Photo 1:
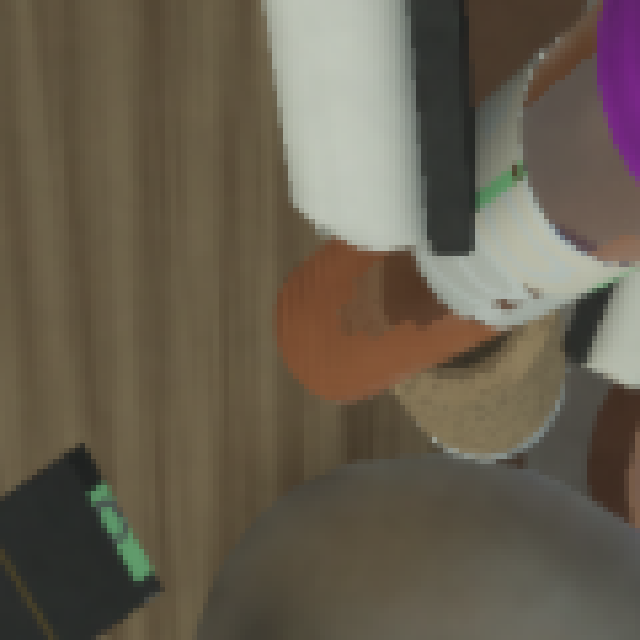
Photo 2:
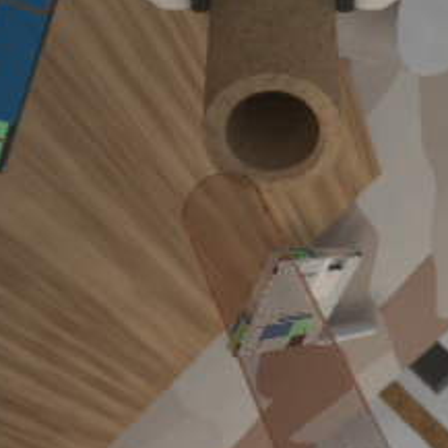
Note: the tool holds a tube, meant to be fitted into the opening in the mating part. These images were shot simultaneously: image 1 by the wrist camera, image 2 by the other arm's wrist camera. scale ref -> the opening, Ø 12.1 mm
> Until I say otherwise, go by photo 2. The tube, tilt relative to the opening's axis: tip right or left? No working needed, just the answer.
left
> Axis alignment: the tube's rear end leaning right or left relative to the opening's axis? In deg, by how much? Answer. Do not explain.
right, 18°
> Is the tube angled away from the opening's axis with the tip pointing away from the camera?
yes
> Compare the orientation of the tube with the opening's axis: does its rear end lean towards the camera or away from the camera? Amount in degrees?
towards, 8°
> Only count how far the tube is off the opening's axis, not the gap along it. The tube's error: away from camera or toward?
Away from the camera.
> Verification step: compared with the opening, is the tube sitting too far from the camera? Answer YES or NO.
YES
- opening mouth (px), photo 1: (450, 287)
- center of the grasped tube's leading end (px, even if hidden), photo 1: (338, 329)
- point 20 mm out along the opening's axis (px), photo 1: (431, 237)
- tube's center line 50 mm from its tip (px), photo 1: (513, 214)
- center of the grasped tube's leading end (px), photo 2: (221, 206)
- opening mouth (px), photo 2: (272, 138)
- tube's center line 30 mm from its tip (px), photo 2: (294, 368)
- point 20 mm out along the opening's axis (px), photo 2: (272, 259)
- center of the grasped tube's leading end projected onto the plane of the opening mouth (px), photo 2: (221, 182)
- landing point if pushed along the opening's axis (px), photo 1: (345, 337)
